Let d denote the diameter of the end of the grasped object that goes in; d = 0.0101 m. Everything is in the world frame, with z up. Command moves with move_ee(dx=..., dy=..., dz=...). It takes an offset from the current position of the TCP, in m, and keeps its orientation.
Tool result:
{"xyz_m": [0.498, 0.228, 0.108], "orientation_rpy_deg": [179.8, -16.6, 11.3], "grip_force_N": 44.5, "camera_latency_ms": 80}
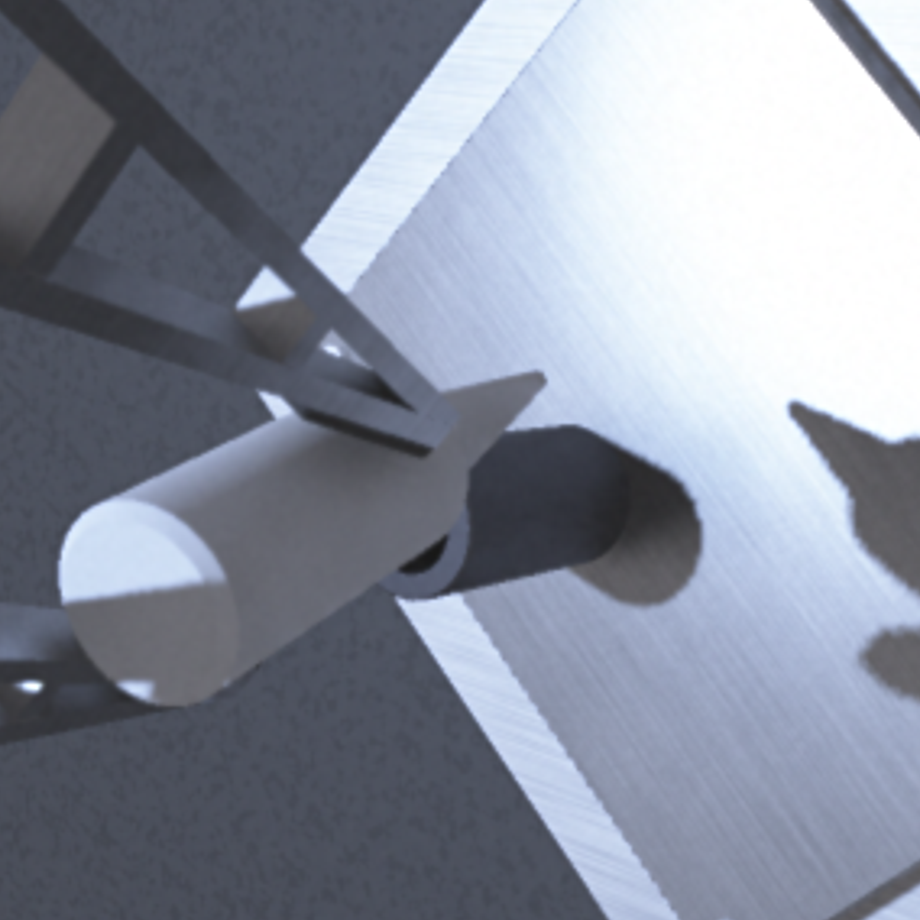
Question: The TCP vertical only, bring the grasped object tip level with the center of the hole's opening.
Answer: move_ee(dx=0.000, dy=0.000, dz=-0.002)
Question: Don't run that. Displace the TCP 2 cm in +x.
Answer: move_ee(dx=0.020, dy=0.000, dz=0.000)
